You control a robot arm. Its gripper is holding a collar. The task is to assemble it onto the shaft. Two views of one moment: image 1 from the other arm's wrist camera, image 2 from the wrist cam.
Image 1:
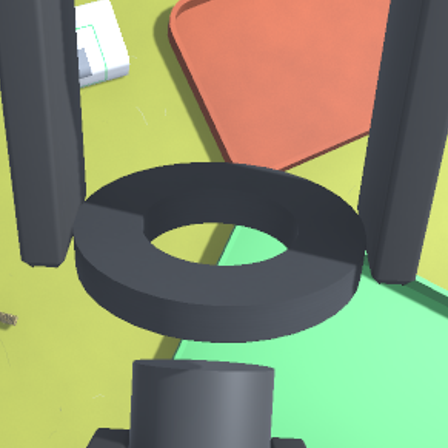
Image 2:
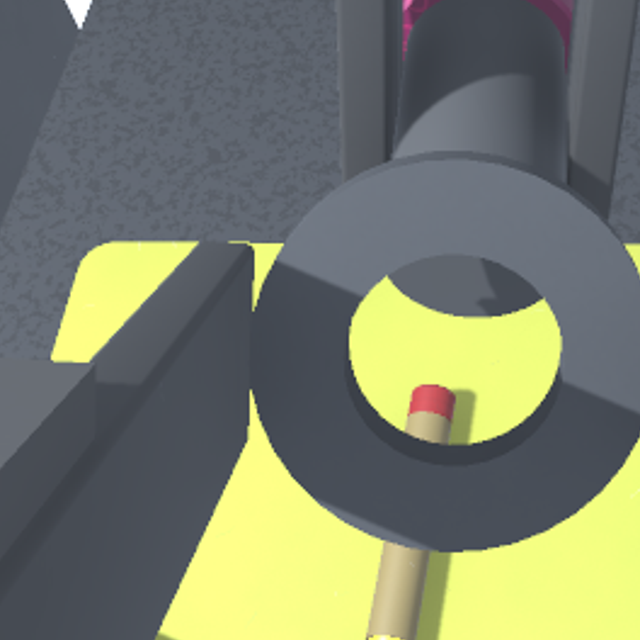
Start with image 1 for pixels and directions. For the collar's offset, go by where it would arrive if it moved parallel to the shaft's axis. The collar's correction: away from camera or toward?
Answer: Away from the camera.
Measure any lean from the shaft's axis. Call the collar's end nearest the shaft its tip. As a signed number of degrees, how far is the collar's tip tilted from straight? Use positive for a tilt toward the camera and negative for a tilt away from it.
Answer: -34°
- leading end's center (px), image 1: [218, 260]
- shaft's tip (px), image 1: [203, 364]
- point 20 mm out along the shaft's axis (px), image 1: [211, 229]
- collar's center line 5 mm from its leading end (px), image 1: [219, 229]
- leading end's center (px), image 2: [455, 344]
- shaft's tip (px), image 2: [473, 257]
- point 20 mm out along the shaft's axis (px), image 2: [464, 399]
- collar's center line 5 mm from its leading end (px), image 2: [454, 359]
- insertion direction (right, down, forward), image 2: [0.02, -0.71, 0.71]
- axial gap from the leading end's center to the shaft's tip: 15.4 mm
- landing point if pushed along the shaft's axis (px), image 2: [463, 236]
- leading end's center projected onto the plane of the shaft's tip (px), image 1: [212, 366]
